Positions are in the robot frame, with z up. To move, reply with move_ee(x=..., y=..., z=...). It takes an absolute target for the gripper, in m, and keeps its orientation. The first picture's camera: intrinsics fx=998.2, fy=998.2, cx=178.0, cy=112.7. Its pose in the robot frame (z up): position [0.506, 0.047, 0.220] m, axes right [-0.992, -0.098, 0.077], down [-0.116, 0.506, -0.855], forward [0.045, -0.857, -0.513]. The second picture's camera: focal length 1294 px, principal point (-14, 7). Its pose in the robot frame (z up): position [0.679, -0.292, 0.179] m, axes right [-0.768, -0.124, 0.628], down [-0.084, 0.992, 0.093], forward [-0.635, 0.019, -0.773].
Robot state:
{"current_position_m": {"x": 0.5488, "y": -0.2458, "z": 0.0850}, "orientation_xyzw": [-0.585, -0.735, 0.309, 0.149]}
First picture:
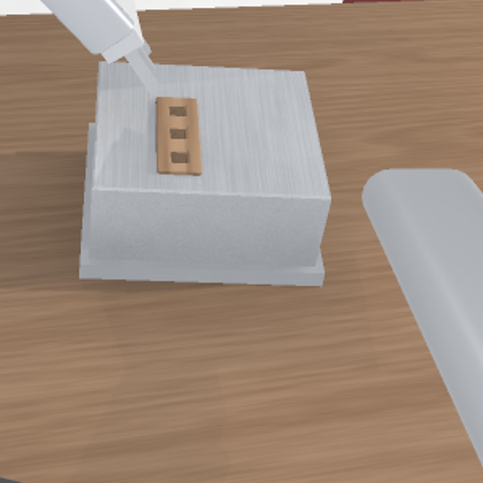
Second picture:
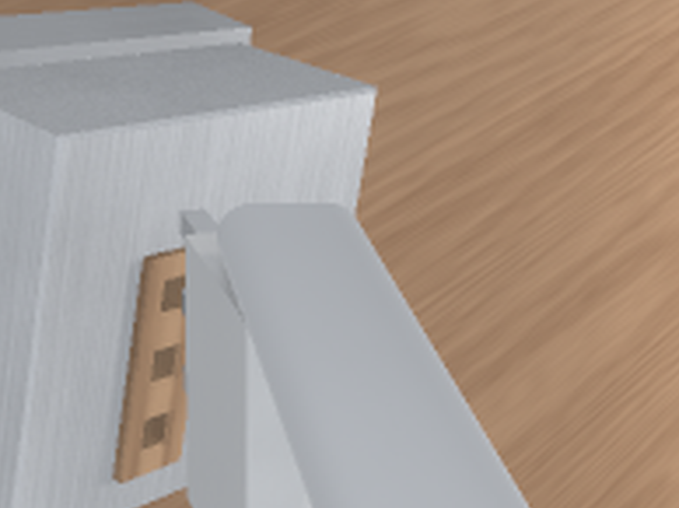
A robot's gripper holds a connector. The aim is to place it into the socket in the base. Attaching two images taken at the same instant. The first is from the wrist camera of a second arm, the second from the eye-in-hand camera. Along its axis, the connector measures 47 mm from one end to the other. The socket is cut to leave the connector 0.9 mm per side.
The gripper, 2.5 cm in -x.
move_ee(x=0.5238, y=-0.2458, z=0.0850)
